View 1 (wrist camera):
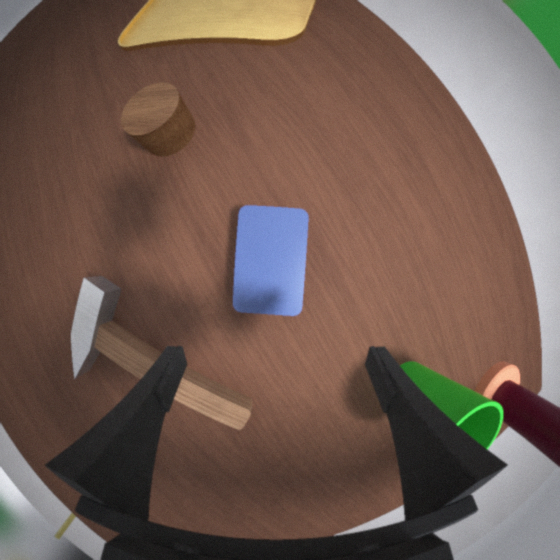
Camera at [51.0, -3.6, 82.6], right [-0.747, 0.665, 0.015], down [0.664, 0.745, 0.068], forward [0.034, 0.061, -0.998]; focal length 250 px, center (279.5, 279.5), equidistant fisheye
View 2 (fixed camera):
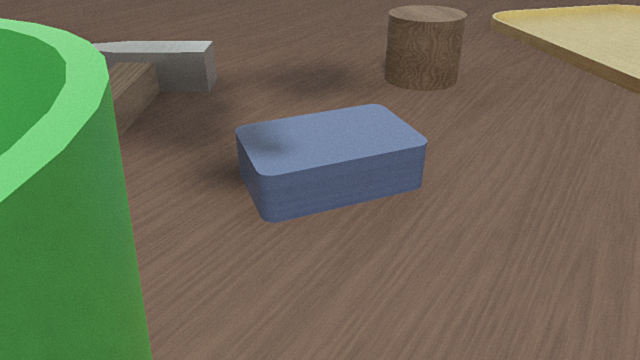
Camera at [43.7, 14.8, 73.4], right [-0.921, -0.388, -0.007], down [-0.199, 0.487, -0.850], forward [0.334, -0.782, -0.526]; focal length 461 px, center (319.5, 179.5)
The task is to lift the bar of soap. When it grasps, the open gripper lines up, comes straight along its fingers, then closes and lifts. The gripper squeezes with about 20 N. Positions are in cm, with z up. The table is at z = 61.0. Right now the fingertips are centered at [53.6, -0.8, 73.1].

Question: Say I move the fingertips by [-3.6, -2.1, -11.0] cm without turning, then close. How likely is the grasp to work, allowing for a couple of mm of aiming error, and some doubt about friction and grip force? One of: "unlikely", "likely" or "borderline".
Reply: unlikely
